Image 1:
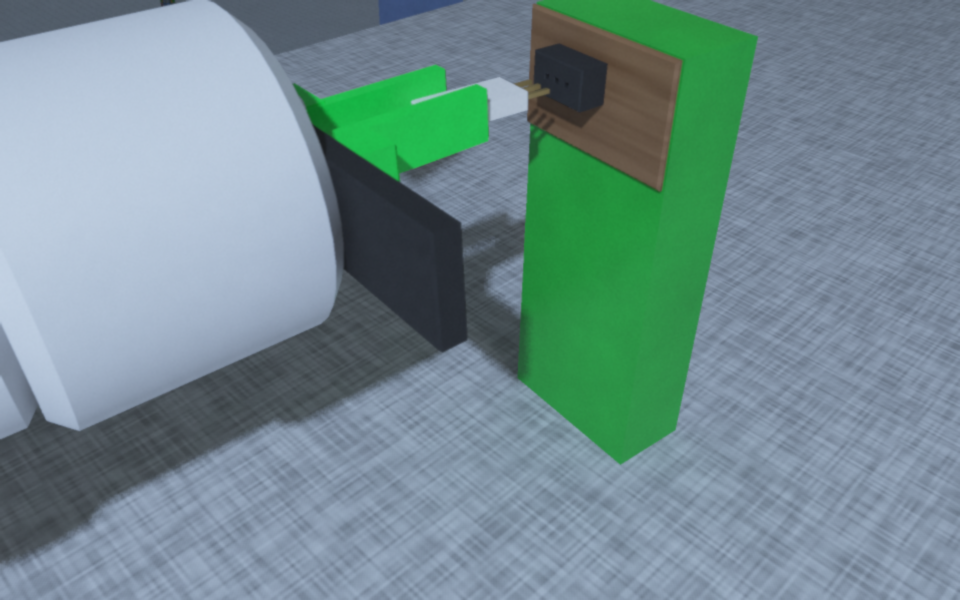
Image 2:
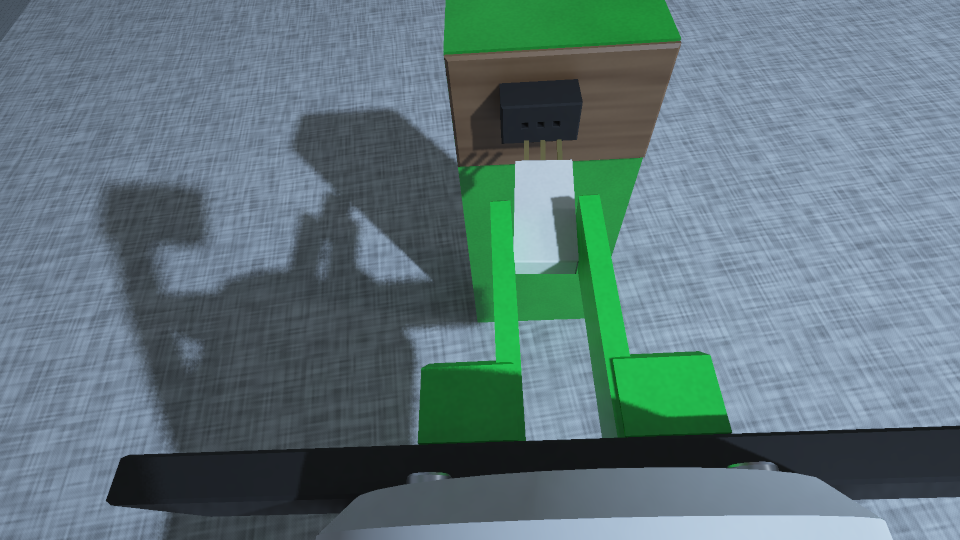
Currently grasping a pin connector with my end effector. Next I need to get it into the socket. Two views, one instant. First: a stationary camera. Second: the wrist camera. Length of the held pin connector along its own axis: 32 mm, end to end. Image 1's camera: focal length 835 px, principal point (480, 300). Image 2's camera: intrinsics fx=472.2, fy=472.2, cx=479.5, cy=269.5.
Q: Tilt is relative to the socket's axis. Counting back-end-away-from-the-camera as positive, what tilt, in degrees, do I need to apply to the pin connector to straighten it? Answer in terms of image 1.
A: -4 degrees
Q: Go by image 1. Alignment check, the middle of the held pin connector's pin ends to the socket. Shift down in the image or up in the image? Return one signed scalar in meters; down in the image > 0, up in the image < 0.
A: 0.0000
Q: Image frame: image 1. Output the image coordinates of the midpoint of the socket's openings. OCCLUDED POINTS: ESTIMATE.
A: (556, 81)
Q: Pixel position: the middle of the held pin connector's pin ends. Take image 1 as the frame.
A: (539, 86)
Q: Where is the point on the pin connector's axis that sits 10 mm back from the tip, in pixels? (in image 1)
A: (505, 95)
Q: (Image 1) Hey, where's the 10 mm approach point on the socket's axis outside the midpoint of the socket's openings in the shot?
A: (524, 90)
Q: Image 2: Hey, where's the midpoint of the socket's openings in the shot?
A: (540, 125)
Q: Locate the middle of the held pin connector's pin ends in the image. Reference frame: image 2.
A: (542, 141)
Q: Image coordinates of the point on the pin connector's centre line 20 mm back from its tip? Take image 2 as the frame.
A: (544, 215)
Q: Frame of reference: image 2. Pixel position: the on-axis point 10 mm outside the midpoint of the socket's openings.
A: (544, 156)
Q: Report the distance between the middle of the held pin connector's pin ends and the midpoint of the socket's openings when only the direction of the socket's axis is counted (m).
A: 0.0054
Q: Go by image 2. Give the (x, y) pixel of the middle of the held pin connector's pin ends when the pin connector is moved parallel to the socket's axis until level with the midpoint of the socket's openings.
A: (540, 125)
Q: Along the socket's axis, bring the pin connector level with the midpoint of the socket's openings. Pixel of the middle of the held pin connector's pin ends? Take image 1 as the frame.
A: (556, 81)
